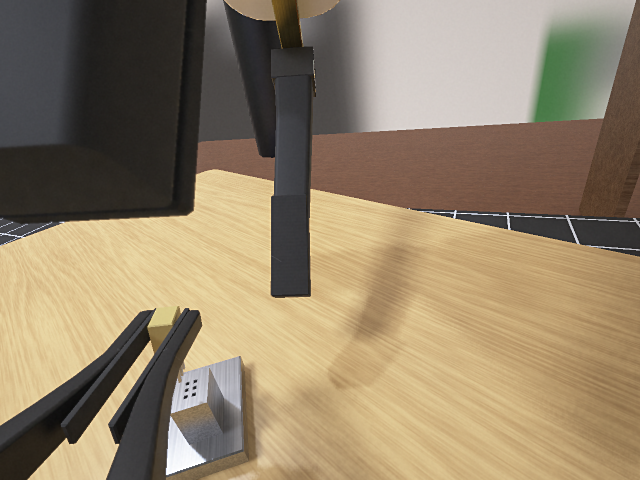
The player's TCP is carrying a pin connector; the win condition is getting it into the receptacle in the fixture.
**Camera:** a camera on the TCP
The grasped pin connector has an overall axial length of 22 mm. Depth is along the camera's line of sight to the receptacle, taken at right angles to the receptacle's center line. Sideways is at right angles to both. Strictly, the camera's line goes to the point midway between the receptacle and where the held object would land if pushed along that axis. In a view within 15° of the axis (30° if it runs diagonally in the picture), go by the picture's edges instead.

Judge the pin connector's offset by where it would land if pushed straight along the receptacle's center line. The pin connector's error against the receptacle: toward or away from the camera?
Toward
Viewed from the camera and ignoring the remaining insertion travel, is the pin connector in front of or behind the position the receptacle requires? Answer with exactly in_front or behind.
in_front
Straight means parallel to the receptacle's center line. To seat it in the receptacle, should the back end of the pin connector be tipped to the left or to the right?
left
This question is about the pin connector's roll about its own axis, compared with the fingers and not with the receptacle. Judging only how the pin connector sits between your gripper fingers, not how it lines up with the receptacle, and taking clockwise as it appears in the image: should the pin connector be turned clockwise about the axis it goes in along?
Yes
